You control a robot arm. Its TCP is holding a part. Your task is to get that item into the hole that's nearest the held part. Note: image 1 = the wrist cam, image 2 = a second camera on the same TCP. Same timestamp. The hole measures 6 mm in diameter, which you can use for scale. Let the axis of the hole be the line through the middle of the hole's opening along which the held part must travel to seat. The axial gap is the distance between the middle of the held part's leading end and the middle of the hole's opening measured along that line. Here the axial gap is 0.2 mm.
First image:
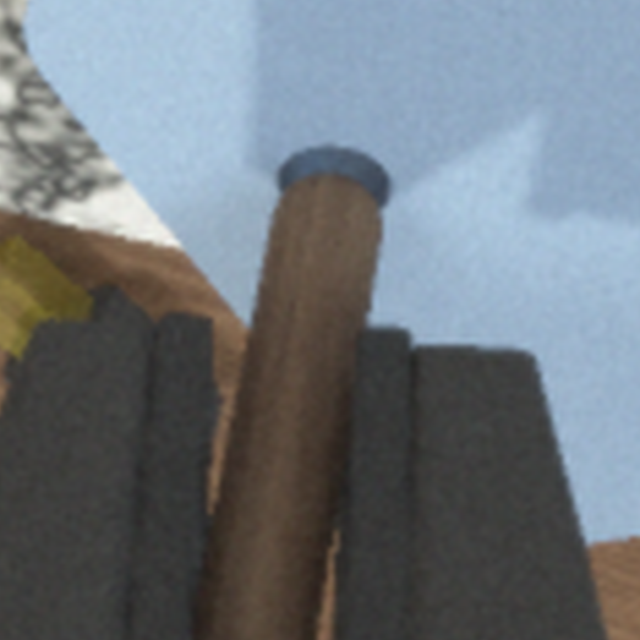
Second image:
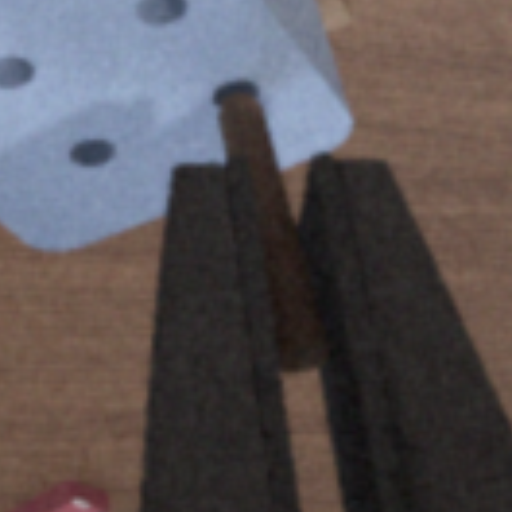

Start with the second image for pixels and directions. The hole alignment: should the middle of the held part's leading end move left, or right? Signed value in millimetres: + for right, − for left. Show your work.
Tip at [236, 96], hole at [236, 95]
Gap along the axis ≈ 0.2 mm
Pushed straight in, it lands at [236, 95]
Its miss has a component of 0.1 px left
Scale that way ≈ 8.24 px/mm
Offset = 0.1 / 8.24 = 0.0 mm
Answer: 0.0
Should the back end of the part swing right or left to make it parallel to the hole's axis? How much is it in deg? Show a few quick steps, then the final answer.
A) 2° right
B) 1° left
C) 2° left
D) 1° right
Tip at [236, 96]
20 mm back along its center line: [280, 269]
If it were straight, that would be at [272, 270]
The difference has a component of 7.8 px right
At about 9.47 px/mm, that's 7.8 / 9.47 = 0.8 mm
Its back end leans asin(0.8 / 20) = 2° that way, so its tip points left
Answer: C
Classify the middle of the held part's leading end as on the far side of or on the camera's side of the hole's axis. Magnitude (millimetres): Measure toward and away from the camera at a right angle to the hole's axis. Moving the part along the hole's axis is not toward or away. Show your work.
The second image: tip at [236, 96], hole at [236, 95]
The first image: tip at [334, 186], hole at [334, 185]
Let g be the gap along the axis, d the offset away from the second image's camera, and s the offset to the right in the second image
s ≈ 0.0 mm
In the second image it looks 0.2 mm out along the axis: 0.85 g + 0.53 d = 0.2
In the first image it looks 0.1 mm out along the axis: 0.76 g - 0.63 d + 0.14 s = 0.1
Solving: g = 0.2 mm, d = 0.1 mm
Answer: far side, 0.1 mm
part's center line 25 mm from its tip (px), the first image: [258, 606]
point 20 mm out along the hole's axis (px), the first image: [293, 513]
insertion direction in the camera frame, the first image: [0.11, -0.84, 0.54]
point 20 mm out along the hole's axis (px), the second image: [271, 268]
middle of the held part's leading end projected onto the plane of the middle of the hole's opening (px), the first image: [334, 184]
